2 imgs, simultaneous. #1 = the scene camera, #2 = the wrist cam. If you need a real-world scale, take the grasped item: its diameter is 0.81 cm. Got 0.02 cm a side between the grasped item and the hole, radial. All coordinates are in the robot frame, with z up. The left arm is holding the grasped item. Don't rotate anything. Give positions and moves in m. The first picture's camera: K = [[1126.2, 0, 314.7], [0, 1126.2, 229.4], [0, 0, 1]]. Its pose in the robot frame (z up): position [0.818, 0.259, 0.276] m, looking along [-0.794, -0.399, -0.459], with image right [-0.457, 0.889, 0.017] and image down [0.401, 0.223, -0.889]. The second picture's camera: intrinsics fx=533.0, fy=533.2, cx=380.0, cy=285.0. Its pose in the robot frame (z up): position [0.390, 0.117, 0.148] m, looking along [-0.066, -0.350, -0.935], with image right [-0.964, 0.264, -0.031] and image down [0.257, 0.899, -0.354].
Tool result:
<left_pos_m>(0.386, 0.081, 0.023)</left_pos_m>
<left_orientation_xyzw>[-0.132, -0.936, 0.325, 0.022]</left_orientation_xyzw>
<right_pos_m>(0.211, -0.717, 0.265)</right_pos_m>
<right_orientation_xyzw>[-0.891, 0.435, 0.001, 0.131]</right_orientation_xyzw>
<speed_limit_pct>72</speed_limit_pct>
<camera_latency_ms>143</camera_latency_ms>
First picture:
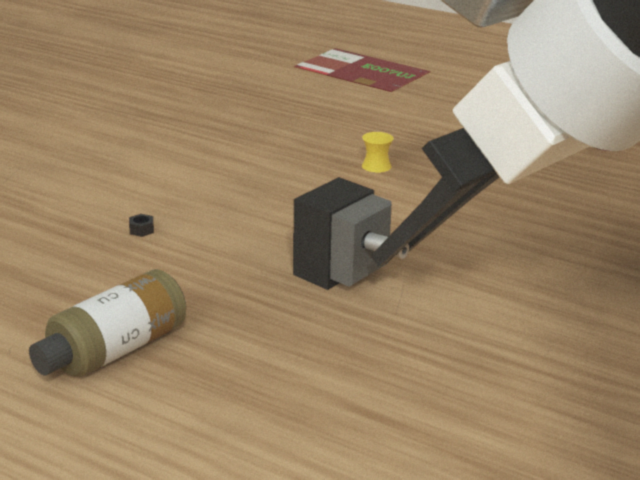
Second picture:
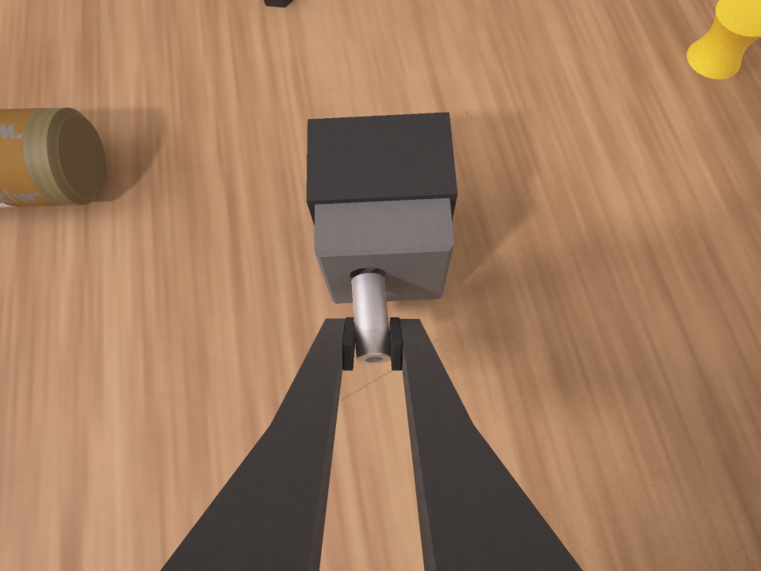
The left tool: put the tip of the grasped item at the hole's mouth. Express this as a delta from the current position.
(0.000, -0.001, 0.000)
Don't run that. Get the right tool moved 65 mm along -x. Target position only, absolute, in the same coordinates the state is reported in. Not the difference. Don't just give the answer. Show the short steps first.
Now at (0.211, -0.717, 0.265)
Move by (-0.065, 0.000, 0.000)
x: 0.211 - 0.065 = 0.146
y: -0.717 + 0.000 = -0.717
z: 0.265 + 0.000 = 0.265
So: (0.146, -0.717, 0.265)
